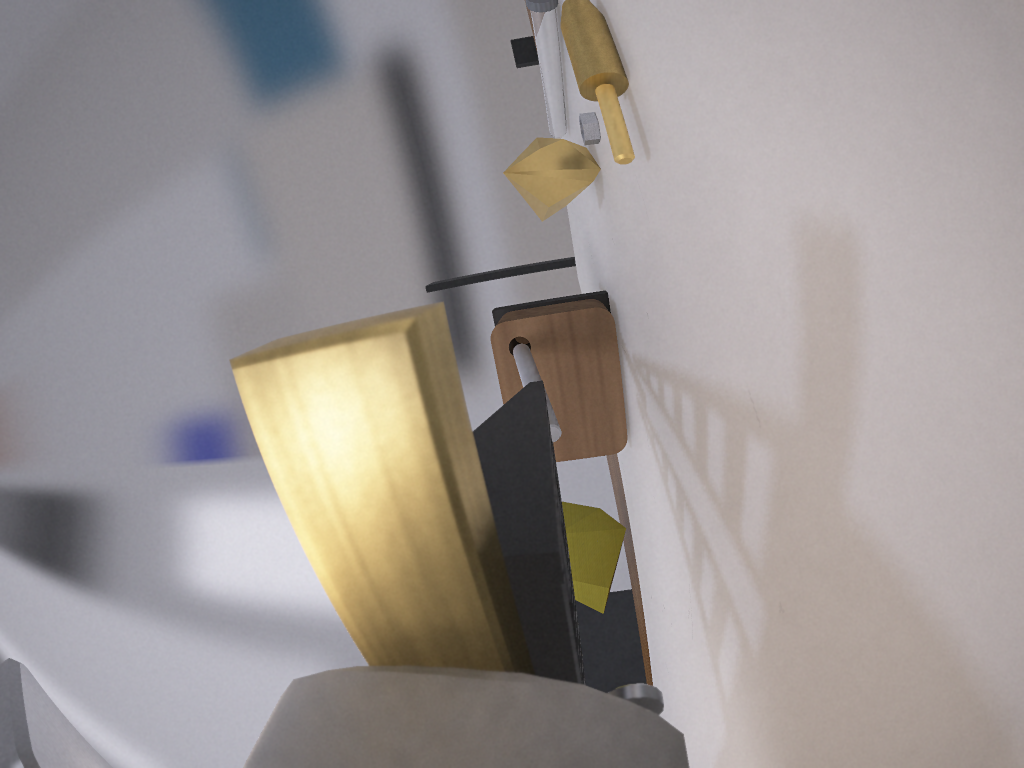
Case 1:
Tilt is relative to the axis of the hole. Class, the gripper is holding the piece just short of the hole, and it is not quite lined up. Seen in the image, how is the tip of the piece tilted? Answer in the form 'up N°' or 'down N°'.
up 11°
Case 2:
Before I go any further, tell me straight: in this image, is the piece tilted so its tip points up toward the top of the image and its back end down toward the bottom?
Yes
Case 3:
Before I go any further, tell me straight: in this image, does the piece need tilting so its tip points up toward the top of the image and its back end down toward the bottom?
No
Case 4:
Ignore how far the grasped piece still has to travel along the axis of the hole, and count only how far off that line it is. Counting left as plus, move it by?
1 mm
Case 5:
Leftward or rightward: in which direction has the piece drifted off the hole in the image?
Rightward
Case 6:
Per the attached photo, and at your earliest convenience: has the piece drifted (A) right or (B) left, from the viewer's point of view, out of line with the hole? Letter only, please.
A
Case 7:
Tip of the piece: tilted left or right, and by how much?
Left by 12°
